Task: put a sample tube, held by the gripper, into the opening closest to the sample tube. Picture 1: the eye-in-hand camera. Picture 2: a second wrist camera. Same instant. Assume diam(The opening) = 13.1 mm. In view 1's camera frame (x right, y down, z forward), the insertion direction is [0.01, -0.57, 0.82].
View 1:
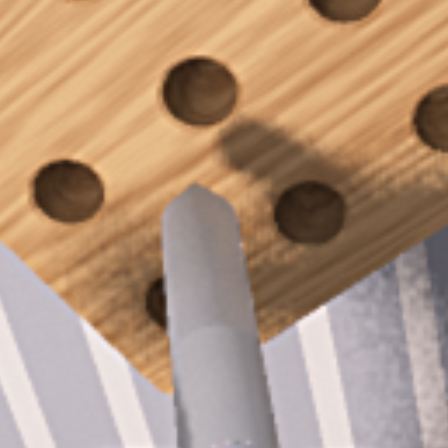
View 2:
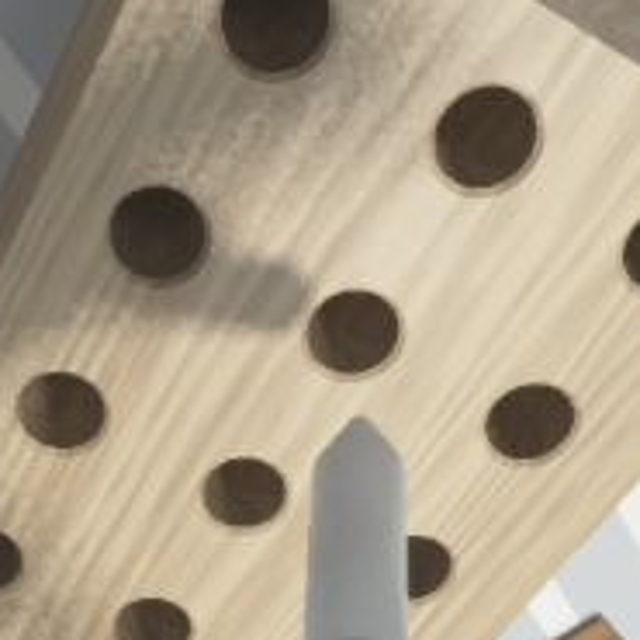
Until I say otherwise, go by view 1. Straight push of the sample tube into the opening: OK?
No. Swing the sample tube's tail end 6° left, pivoting on its tip. Shift the sample tube 4 mm to the near side. Then slide it straight in.

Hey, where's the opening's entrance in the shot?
[200, 94]

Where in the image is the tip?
[194, 190]

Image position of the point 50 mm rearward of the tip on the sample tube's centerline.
[221, 391]

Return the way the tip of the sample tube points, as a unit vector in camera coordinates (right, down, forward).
[-0.09, -0.57, 0.82]

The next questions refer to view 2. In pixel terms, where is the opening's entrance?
[353, 336]

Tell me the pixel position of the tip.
[360, 424]

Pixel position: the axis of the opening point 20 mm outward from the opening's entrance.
[365, 416]

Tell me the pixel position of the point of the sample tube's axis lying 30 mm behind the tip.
[356, 585]

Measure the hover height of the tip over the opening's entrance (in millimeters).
27 mm

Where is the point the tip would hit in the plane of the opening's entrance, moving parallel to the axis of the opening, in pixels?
[344, 313]

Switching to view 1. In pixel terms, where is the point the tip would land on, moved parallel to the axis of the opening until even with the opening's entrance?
[200, 115]

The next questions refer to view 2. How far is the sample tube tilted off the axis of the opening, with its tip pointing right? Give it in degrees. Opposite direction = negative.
+5

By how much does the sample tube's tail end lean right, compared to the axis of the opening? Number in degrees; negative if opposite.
-5
